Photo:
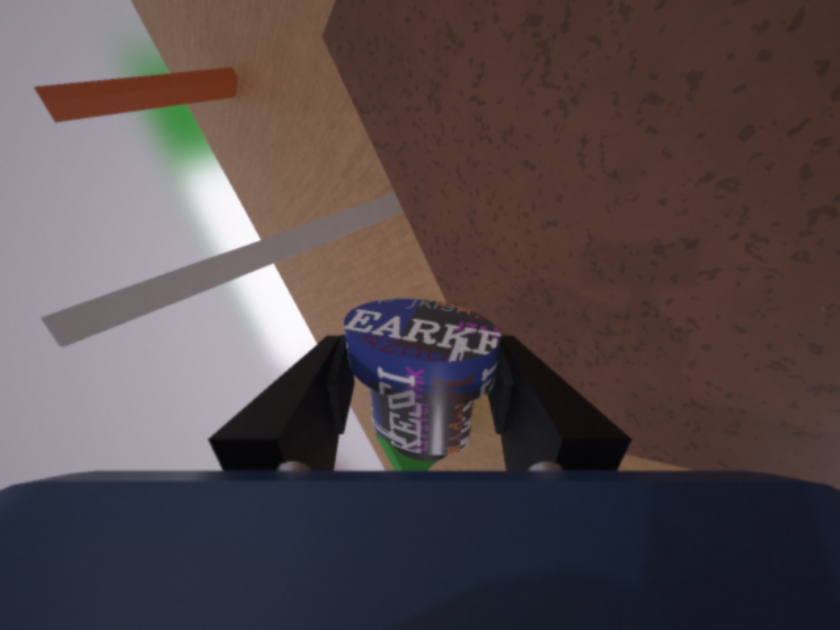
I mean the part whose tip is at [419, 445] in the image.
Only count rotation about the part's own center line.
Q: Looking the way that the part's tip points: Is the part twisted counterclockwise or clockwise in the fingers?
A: clockwise

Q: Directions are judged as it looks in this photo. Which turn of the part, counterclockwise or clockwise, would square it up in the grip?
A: counterclockwise

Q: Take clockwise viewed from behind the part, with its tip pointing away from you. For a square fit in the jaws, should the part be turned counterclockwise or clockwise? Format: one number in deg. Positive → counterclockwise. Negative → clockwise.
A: 17.0
